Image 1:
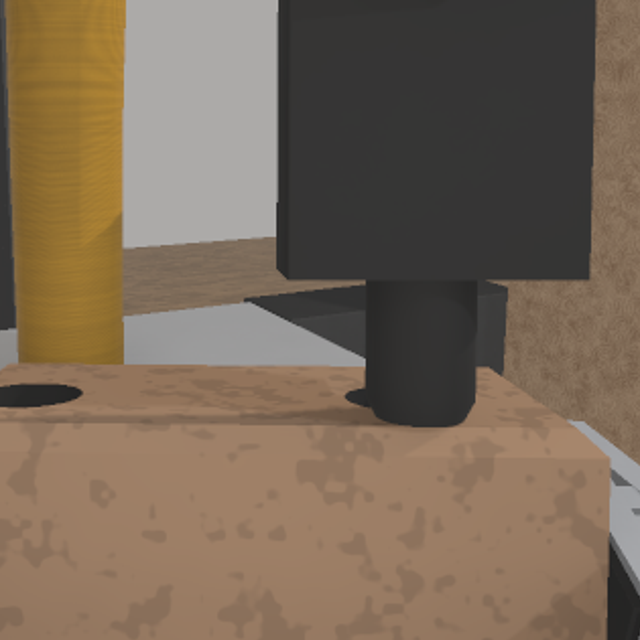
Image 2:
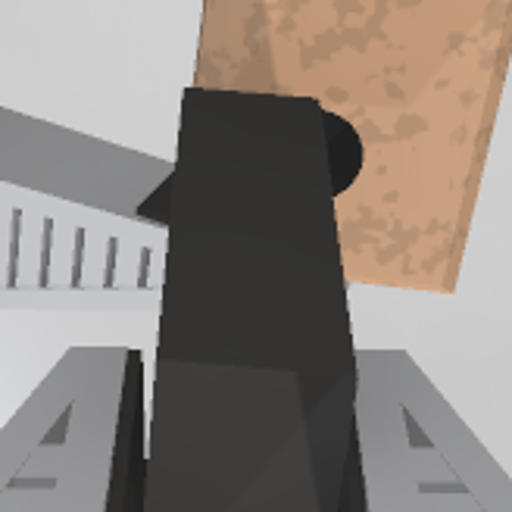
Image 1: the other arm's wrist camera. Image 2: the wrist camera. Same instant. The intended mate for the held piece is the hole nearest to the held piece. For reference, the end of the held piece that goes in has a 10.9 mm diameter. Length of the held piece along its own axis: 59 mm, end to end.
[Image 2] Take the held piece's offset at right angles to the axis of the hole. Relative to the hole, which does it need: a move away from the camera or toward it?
away
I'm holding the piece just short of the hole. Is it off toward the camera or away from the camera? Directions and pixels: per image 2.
It's off toward the camera.
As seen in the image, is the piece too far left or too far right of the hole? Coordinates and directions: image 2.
Too far left
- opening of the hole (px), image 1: (398, 398)
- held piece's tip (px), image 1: (419, 415)
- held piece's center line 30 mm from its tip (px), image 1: (423, 118)
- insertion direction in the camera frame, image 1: [0.00, 1.00, 0.05]
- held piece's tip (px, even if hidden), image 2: (238, 152)
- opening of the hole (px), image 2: (311, 156)
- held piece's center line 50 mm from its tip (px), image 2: (238, 444)
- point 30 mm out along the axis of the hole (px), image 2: (327, 304)
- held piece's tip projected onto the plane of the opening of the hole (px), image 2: (238, 152)
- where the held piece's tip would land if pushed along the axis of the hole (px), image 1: (419, 417)
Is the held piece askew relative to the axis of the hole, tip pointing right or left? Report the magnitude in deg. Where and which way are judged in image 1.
0.0°
